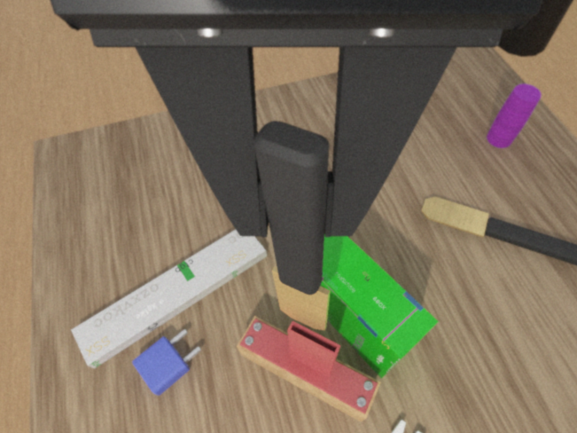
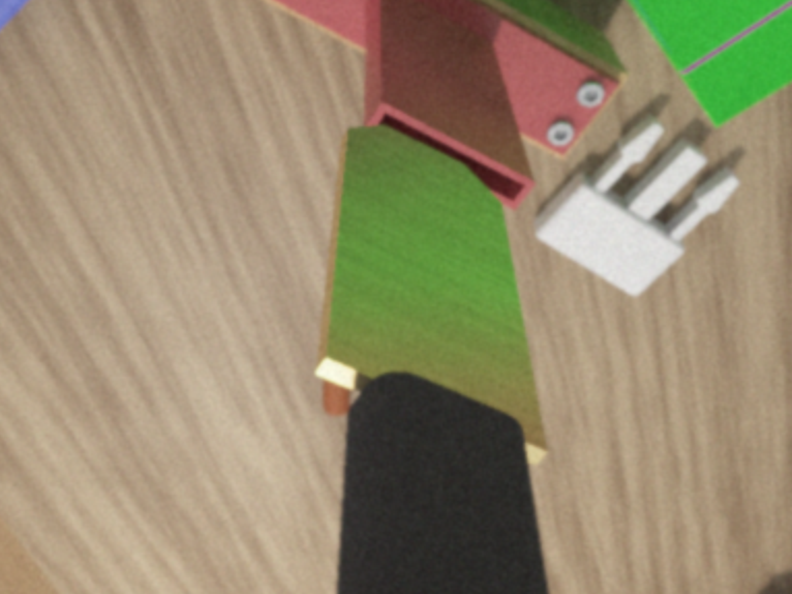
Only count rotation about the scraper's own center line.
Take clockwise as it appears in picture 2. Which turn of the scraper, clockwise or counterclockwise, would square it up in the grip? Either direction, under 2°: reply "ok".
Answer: Counterclockwise

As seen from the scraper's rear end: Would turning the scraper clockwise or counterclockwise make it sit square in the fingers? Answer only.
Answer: Counterclockwise

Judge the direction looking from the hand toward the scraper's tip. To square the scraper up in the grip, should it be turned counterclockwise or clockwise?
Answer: Counterclockwise
